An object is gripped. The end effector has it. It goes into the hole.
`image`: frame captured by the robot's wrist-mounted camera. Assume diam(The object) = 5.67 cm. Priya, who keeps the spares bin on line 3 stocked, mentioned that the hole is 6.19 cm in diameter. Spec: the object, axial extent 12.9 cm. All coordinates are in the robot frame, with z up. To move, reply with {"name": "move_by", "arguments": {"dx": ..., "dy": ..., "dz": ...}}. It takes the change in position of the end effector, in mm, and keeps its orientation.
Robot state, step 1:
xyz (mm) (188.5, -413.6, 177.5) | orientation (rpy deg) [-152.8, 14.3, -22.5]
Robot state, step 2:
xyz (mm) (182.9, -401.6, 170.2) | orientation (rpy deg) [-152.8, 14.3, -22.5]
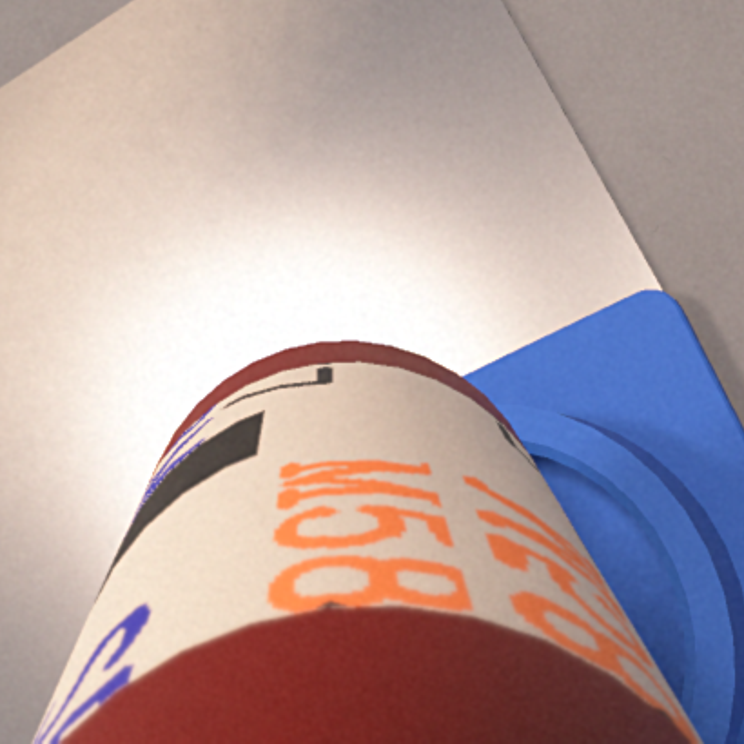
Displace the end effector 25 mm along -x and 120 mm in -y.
{"name": "move_by", "arguments": {"dx": -25.0, "dy": -120.0, "dz": 0.0}}

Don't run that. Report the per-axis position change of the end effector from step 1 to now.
(-5.6, 12.0, -7.3)

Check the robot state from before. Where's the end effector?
(182.9, -401.6, 170.2)
